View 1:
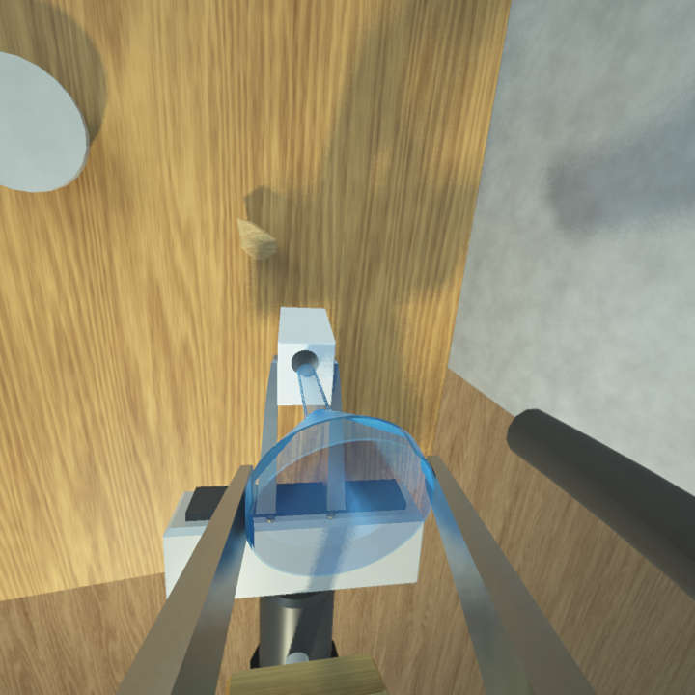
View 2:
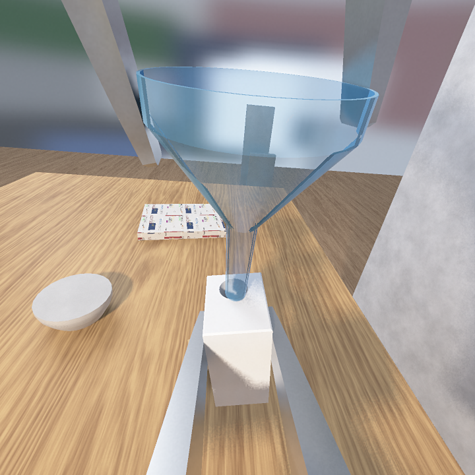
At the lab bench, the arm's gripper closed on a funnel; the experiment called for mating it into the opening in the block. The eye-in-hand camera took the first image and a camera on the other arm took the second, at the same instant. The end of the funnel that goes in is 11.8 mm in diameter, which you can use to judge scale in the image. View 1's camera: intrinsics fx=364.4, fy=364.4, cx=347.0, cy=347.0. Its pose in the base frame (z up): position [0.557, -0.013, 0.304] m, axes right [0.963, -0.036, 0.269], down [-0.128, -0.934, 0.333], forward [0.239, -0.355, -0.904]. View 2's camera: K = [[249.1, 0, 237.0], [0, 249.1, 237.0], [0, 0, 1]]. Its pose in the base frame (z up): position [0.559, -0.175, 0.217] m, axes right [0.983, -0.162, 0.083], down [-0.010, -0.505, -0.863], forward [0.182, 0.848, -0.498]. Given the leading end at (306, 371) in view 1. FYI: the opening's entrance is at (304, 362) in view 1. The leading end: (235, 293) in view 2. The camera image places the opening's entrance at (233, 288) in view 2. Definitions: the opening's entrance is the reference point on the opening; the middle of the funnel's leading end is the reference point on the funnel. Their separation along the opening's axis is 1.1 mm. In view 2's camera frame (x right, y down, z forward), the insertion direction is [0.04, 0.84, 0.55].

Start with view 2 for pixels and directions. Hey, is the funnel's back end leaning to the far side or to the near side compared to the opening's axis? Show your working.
If it were straight, the funnel would be seen about 44° from end-on
It's seen about 40° from end-on
Its back end leans 44 - 40 = 4° to the near side, so its leading end points to the far side
Answer: Near side
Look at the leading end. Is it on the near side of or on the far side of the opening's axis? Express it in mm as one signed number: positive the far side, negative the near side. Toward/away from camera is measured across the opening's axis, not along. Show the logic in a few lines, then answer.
View 2: leading end at (235, 293), opening at (233, 288)
View 1: leading end at (306, 371), opening at (304, 362)
Let g be the gap along the axis, d the offset away from view 2's camera, and s the offset to the right in view 2
s ≈ 0.8 mm
In view 2 it looks -2.3 mm out along the axis: 0.71 g + 0.7 d = -2.3
In view 1 it looks 4.6 mm out along the axis: 0.42 g - 0.9 d + 0.1 s = 4.6
Solving: g = 1.2 mm, d = -4.5 mm
Answer: -4.5
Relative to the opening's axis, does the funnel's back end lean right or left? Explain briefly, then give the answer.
Leading end at (235, 293)
50 mm back along its center line: (244, 198)
If it were straight, that would be at (229, 193)
The difference has a component of 14.8 px right
At about 2.83 px/mm, that's 14.8 / 2.83 = 5.2 mm
Its back end leans asin(5.2 / 50) = 6° that way, so its leading end points left
Answer: Right
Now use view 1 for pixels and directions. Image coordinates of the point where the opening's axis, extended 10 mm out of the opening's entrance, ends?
(305, 371)
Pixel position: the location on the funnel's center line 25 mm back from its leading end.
(314, 400)
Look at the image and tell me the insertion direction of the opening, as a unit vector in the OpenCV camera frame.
[-0.14, -0.38, 0.91]
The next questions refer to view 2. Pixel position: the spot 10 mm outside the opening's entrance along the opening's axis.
(232, 272)
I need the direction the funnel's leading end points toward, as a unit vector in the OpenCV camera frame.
[-0.07, 0.79, 0.61]
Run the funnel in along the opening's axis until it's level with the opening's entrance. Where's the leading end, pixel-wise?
(235, 295)
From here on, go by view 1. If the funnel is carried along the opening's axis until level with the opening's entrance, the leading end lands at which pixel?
(306, 370)
